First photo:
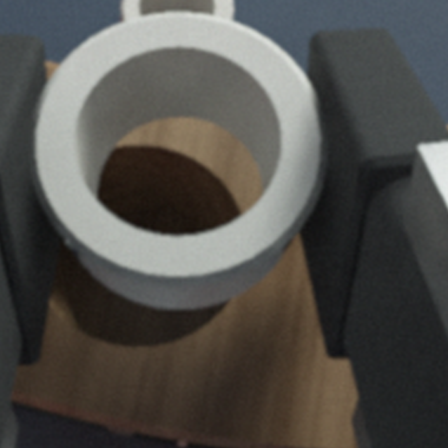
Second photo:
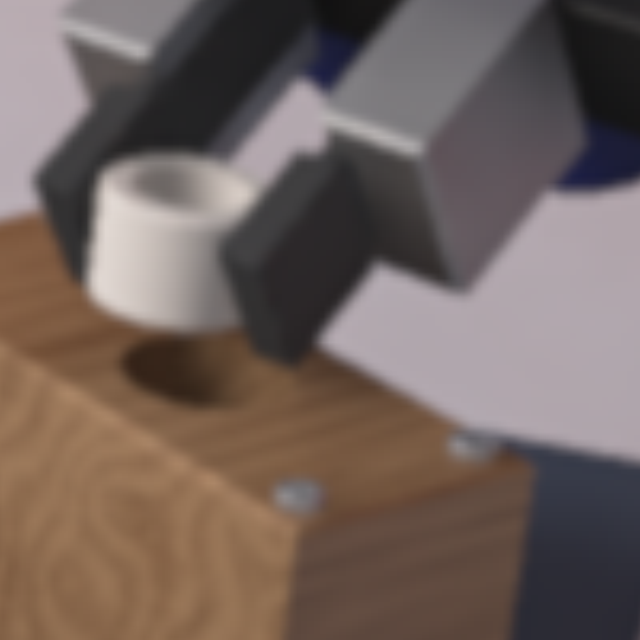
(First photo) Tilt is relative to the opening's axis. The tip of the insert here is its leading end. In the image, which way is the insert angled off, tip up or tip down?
Tip up

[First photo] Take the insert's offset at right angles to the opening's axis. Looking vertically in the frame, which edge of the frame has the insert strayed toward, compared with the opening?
The top edge

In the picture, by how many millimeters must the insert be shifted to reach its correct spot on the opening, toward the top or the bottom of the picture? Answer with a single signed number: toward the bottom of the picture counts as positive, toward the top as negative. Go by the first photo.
+2 mm

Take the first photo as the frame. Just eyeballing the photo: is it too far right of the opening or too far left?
It's too far right.

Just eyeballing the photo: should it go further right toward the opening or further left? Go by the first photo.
It should go further left.
